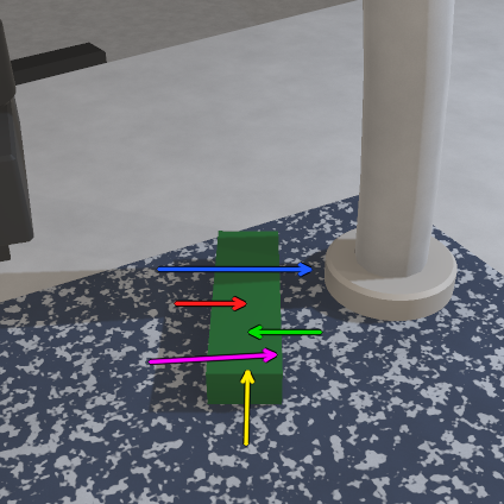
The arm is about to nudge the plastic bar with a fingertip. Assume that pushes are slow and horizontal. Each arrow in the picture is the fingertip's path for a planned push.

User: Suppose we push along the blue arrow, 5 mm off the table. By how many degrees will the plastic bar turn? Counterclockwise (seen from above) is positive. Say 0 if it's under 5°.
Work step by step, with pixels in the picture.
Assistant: The push goes from [159, 269] to [309, 269].
In the picture, it goes mostly right.
The center of mass is at [246, 308]. Projected to the push's height, it's at [246, 316].
The push's line passes above the center of mass.
Pushing right, above the center of mass, turns it clockwise.
Answer: -43
